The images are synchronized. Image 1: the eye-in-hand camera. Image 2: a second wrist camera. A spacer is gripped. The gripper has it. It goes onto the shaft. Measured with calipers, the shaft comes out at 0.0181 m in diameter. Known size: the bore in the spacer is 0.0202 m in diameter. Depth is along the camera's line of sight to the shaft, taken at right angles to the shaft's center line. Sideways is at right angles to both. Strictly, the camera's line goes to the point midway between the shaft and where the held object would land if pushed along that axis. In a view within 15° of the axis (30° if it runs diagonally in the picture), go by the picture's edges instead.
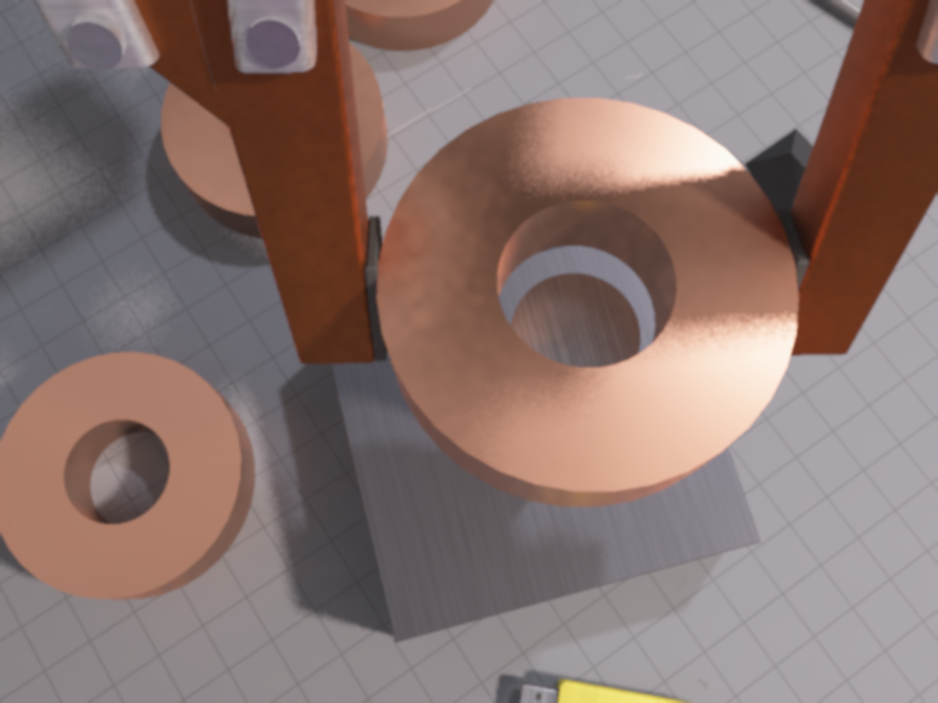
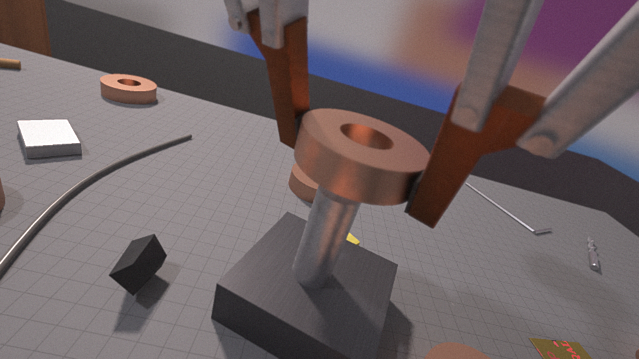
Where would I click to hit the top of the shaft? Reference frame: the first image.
(575, 334)
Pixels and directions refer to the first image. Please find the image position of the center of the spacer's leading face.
(574, 319)
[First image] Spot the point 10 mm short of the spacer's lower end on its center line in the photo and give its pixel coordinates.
(583, 291)
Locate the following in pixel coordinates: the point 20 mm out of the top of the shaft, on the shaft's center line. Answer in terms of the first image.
(595, 286)
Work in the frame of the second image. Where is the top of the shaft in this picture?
(340, 191)
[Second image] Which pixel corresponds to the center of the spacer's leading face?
(355, 167)
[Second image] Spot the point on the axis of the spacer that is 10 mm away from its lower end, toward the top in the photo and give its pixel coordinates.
(363, 143)
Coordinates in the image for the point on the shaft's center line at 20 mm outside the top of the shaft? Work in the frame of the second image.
(357, 145)
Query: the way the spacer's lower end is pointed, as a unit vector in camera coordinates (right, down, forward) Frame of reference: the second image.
[-0.26, 0.83, 0.49]
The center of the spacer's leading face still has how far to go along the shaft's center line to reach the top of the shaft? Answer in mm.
11.4 mm
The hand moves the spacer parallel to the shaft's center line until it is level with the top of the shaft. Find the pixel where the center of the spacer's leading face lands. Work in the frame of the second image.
(345, 192)
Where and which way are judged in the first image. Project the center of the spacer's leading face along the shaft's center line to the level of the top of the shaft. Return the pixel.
(565, 344)
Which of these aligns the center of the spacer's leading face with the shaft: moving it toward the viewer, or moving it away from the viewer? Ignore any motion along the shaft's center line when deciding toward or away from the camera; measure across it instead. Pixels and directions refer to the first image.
Away
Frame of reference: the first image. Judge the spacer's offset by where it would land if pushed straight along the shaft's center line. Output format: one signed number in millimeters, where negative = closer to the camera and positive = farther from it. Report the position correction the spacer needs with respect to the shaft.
1.9
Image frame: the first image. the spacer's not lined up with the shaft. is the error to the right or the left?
to the left
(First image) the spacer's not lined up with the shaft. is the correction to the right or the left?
to the right
